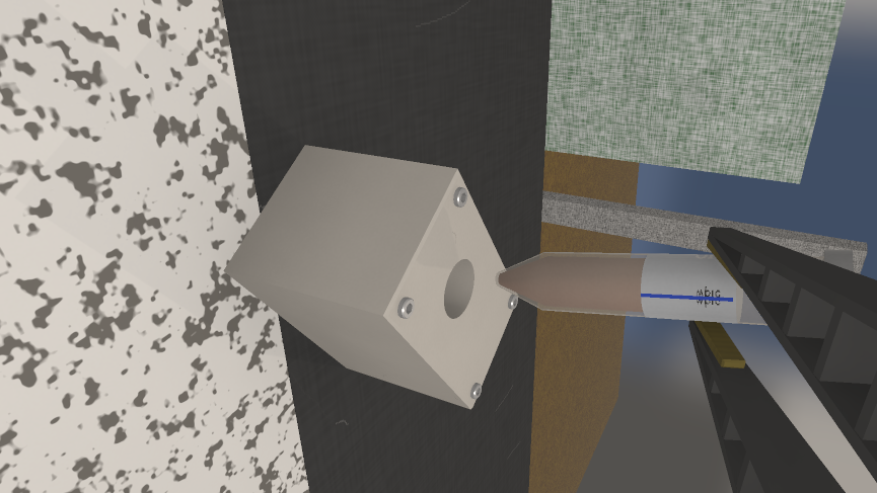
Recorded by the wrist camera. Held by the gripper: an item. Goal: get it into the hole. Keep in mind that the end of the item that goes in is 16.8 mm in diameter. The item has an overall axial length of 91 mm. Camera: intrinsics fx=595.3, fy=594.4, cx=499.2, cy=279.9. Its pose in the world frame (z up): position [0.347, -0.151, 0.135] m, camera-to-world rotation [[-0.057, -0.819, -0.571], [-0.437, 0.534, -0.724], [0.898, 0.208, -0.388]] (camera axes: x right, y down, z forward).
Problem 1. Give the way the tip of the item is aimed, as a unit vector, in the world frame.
[-0.18, 0.03, -0.98]
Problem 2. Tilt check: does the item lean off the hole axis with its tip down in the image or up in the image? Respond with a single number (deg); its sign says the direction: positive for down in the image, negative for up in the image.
9
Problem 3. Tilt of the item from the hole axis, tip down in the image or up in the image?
down
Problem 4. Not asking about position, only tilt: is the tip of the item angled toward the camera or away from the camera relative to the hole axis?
away
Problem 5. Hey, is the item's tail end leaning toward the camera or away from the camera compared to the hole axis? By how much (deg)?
5 degrees toward
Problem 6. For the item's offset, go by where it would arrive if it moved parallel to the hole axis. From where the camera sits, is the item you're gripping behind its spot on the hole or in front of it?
Behind
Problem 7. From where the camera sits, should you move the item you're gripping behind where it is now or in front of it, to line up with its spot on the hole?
In front
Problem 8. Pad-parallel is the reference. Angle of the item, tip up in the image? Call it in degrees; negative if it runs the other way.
-12
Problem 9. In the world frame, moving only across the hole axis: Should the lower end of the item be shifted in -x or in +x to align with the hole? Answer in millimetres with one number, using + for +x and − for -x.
-2.6
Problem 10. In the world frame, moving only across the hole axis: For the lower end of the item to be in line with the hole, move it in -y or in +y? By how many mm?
5.7 mm +y
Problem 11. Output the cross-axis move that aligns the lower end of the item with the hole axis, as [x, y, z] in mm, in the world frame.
[-2.6, 5.7, 0.0]
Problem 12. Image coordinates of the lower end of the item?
(498, 279)
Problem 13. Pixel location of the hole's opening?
(459, 289)
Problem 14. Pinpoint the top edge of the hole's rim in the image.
(466, 259)
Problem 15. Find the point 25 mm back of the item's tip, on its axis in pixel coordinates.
(577, 282)
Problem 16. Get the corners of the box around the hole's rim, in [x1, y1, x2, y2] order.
[443, 259, 474, 318]
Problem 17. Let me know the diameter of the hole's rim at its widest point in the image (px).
61
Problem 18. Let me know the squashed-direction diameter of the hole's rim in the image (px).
27
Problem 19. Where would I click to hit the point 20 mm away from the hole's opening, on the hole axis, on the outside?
(520, 303)
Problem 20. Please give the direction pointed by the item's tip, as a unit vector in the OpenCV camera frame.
[-0.89, -0.04, 0.46]
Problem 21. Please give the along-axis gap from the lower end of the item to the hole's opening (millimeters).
10.4
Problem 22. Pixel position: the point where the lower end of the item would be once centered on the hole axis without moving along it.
(490, 296)
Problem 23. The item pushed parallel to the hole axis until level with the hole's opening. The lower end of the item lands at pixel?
(468, 272)
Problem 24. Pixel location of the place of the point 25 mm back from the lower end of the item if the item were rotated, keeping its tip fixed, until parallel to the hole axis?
(578, 297)
